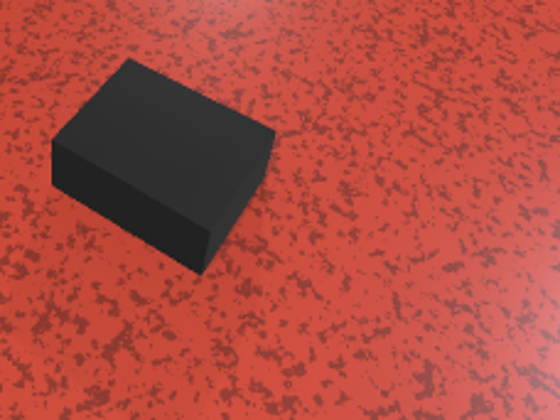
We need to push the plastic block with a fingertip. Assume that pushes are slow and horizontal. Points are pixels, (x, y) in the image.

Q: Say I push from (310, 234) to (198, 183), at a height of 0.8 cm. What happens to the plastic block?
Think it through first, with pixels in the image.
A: In the image, it goes mostly left.
The center of mass is at (162, 158). Projected to the push's height, it's at (161, 167).
The push's line passes through the center of mass.
Pushing left, through the center of mass, slides it with almost no turn.
Answer: It slides along with almost no turn.
